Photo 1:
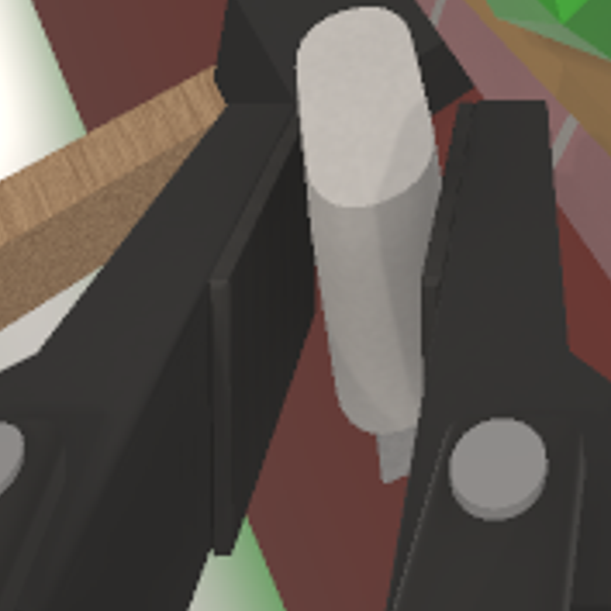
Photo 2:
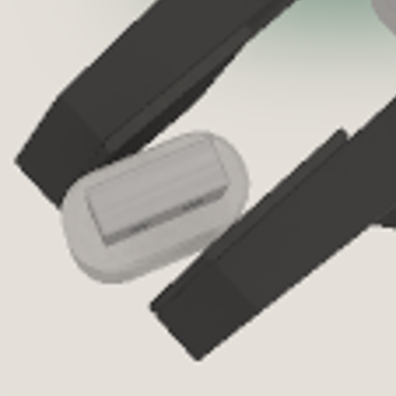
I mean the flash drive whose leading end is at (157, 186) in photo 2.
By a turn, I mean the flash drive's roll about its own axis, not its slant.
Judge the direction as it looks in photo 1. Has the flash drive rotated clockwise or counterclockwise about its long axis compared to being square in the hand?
counterclockwise
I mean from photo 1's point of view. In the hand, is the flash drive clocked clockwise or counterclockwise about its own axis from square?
counterclockwise
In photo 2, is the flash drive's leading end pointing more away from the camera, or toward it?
toward
